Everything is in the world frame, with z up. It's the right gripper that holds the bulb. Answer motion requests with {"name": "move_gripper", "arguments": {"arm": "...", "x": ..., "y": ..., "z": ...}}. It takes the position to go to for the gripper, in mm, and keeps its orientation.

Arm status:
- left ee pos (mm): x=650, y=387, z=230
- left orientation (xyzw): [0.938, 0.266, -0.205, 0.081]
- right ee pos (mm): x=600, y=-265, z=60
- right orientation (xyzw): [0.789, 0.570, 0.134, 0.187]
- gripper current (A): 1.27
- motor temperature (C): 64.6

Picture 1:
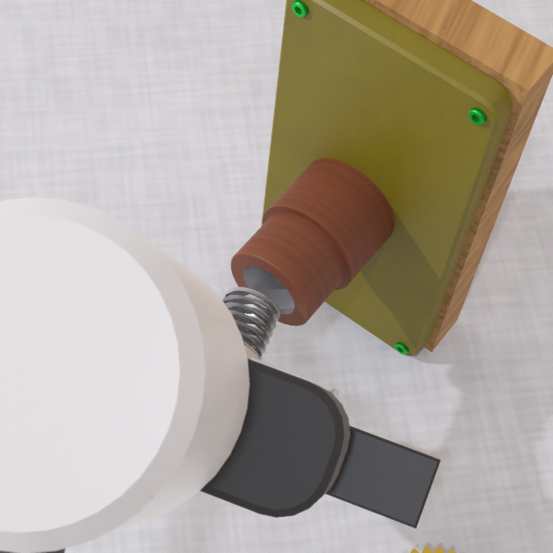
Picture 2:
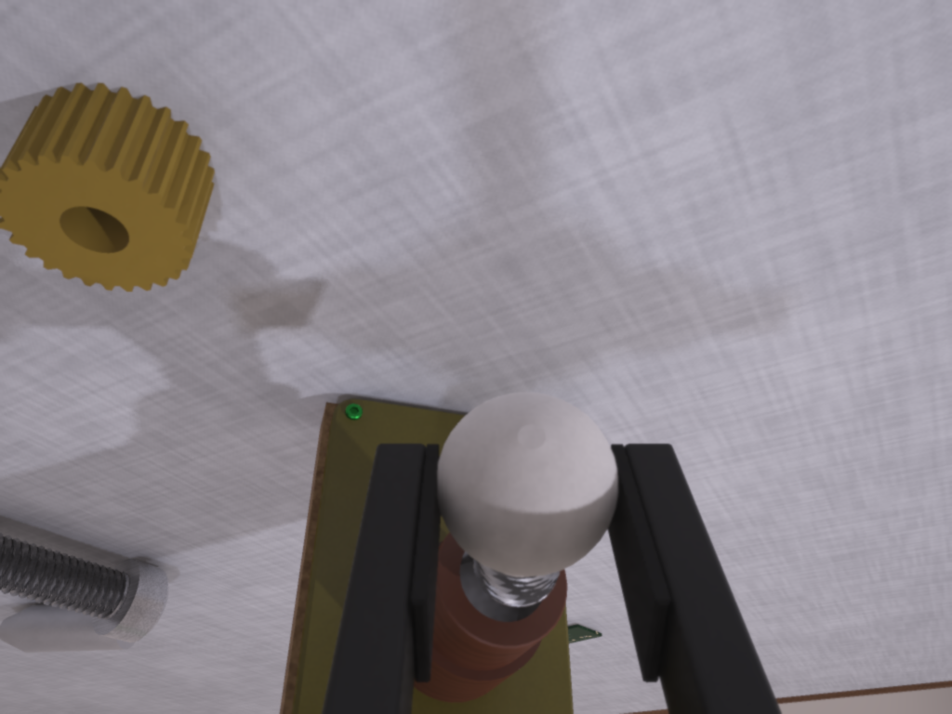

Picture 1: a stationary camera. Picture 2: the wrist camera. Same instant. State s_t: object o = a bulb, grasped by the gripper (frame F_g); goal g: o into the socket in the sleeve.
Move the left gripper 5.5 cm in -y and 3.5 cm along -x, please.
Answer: {"name": "move_gripper", "arguments": {"arm": "left", "x": 615, "y": 332, "z": 230}}
